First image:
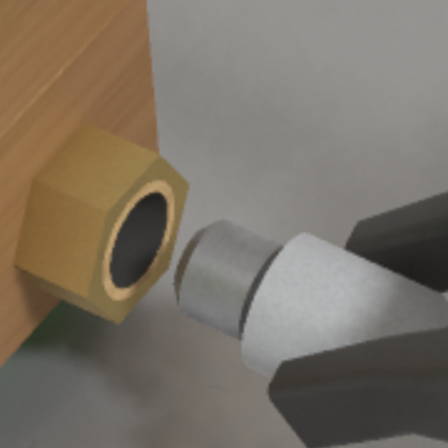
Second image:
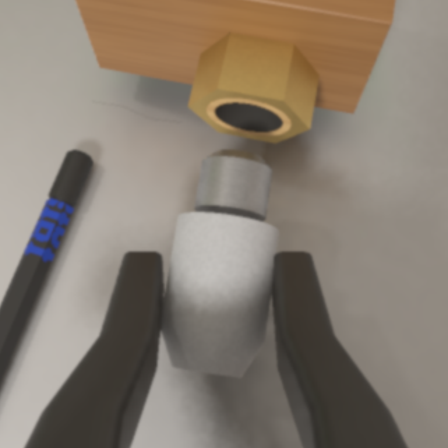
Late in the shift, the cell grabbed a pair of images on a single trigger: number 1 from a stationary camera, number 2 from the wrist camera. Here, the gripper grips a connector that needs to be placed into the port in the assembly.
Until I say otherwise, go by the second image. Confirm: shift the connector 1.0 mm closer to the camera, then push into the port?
Not yet. That move goes the wrong way. Tilt the connector's rear end 3° left and 4° closer to the camera, pivoting on its tip. Move the connector 1.0 mm farther from the camera. Then guide it straight in.
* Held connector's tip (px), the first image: (192, 261)
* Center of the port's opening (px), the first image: (138, 240)
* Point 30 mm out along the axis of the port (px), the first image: (317, 320)
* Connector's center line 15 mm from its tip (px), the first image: (284, 303)
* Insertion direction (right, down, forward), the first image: [-0.82, -0.41, 0.40]
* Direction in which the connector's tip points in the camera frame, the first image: [-0.85, -0.42, 0.31]
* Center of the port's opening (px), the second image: (248, 117)
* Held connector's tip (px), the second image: (238, 157)
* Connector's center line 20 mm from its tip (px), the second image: (223, 254)
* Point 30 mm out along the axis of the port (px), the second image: (219, 257)
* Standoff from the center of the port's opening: 9.3 mm
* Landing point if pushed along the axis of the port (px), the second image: (247, 115)
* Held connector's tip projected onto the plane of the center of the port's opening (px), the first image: (137, 236)
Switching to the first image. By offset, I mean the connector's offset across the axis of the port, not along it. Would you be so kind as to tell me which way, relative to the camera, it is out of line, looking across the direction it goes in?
Toward the camera
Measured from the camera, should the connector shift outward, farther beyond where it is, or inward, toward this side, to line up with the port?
Outward
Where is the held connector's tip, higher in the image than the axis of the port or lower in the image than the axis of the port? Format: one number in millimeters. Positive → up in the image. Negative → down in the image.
0.4
